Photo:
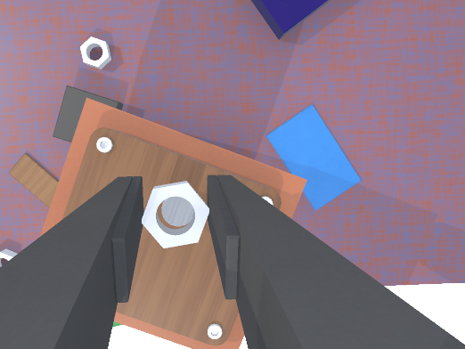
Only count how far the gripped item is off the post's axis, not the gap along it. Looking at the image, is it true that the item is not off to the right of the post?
Yes
